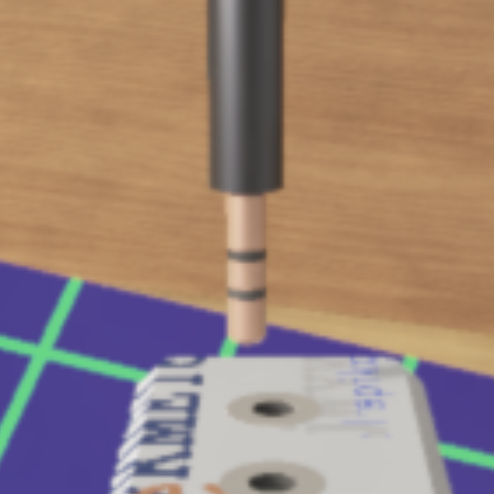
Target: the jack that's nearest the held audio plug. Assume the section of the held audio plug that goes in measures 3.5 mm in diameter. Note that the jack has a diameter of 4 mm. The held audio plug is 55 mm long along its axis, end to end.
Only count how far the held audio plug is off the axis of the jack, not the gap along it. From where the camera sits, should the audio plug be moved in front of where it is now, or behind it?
in front

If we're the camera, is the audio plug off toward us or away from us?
away from us
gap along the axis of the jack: 5.1 mm
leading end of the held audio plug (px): (247, 340)
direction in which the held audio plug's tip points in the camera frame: [-0.01, 0.91, 0.41]
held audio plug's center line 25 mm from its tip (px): (245, 56)
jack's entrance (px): (273, 409)
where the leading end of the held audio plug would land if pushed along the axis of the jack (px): (247, 392)
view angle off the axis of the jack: 69 degrees
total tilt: 2 degrees
